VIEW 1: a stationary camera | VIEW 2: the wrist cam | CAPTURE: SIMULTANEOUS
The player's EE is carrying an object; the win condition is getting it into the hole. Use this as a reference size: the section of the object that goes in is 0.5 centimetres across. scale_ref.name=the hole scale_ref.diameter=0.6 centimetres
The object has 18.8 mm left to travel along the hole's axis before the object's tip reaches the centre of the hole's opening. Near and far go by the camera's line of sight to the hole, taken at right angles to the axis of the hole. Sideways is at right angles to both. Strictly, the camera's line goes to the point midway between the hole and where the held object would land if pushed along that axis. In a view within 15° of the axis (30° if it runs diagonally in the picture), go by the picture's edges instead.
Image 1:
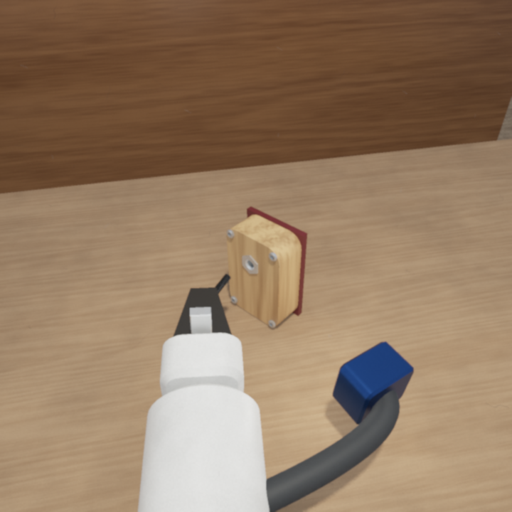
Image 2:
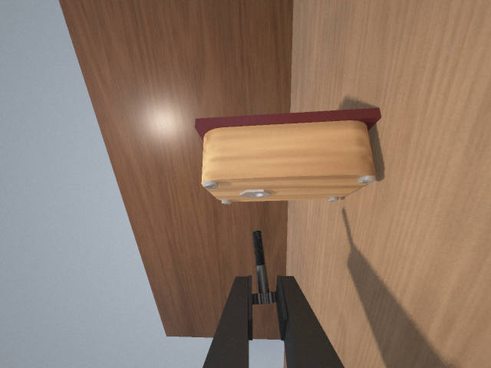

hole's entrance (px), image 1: x=249, y=265
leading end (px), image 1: x=227, y=276
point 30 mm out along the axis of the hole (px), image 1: x=219, y=286
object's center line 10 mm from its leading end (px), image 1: x=220, y=286
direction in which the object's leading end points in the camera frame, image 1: [0.49, -0.63, 0.60]
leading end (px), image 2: x=256, y=231
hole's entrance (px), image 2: x=255, y=195
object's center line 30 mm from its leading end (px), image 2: x=264, y=297
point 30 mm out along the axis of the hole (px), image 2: x=256, y=254
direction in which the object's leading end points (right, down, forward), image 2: [-0.10, -0.89, 0.45]
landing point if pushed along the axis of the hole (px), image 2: x=255, y=196
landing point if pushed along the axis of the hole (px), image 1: x=246, y=263
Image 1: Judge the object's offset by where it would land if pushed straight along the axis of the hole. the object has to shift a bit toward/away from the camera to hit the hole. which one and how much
toward, 2.0 mm
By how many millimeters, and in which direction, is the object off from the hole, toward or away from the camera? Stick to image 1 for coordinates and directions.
2.0 mm away from the camera
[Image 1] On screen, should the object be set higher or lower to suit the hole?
lower
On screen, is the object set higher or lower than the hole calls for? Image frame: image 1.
higher
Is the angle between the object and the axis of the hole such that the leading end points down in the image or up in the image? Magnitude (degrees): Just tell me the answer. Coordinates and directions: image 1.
up, 13.0 degrees
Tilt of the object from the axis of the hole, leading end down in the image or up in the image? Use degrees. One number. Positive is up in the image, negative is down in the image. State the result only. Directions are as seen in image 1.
13.0
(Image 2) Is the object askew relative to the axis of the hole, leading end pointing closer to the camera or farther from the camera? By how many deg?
farther, 12.1 degrees
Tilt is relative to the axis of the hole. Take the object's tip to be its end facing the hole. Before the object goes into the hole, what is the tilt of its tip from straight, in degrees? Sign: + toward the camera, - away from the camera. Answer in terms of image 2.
-12.1°
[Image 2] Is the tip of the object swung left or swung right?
It's swung left.
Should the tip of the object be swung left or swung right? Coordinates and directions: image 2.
It should be swung right.
